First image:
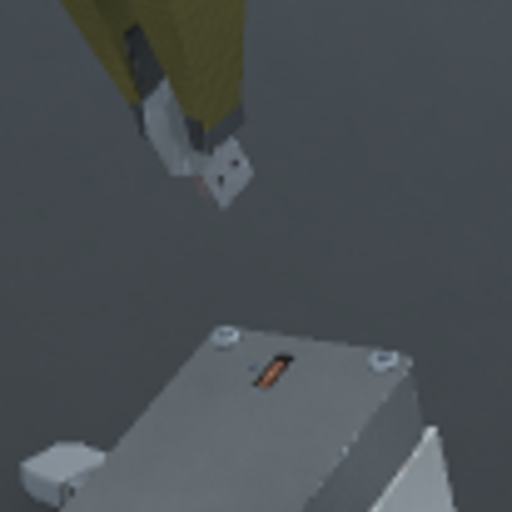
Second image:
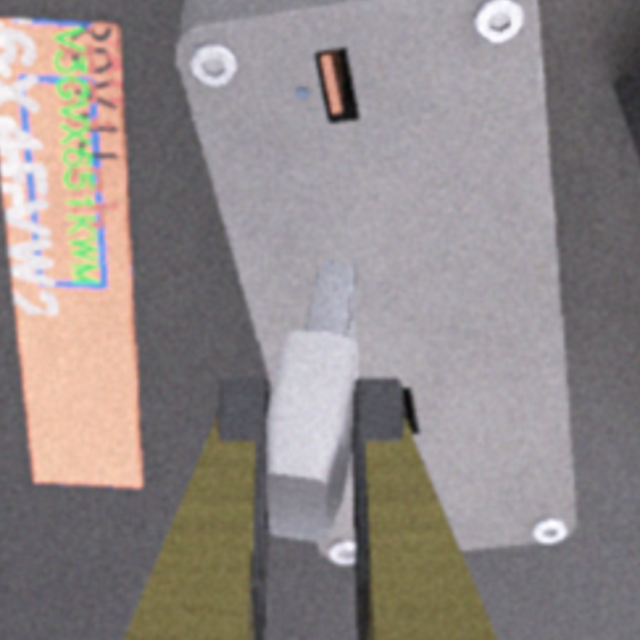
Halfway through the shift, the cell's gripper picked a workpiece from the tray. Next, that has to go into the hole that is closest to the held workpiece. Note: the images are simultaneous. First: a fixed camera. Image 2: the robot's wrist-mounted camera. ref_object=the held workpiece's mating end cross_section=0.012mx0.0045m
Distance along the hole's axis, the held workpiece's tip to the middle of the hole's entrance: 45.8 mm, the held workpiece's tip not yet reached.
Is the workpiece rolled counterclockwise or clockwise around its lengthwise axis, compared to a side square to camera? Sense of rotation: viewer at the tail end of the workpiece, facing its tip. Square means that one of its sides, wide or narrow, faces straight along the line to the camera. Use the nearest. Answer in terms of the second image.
counterclockwise

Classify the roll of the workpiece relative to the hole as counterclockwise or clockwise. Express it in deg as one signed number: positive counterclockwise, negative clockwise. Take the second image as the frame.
-10.6

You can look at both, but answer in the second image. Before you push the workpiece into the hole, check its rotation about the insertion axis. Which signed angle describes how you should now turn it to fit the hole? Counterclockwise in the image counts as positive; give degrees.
+10.6°

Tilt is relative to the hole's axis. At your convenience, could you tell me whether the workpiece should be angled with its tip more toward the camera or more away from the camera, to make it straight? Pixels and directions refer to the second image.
Away

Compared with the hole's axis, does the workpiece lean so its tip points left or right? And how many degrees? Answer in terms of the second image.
8.8° right

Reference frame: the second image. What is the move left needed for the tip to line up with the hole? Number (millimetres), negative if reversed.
0

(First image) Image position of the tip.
(231, 192)

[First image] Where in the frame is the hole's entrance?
(273, 371)

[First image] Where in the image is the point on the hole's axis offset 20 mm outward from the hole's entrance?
(255, 294)

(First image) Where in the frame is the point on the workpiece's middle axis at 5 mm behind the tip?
(221, 174)

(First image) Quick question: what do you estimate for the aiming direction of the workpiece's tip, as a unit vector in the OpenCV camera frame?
[0.43, 0.80, 0.43]

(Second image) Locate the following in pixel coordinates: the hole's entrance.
(337, 86)

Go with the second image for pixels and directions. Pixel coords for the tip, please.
(338, 293)

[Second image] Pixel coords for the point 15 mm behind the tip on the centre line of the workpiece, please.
(318, 397)

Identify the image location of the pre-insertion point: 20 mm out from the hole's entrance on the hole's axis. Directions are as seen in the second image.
(337, 167)

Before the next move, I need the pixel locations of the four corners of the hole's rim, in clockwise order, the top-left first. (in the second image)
(313, 52), (346, 46), (360, 119), (328, 124)

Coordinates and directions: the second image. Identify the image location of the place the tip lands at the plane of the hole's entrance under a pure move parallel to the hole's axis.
(337, 86)

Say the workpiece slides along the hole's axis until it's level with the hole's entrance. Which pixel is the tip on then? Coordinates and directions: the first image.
(273, 370)
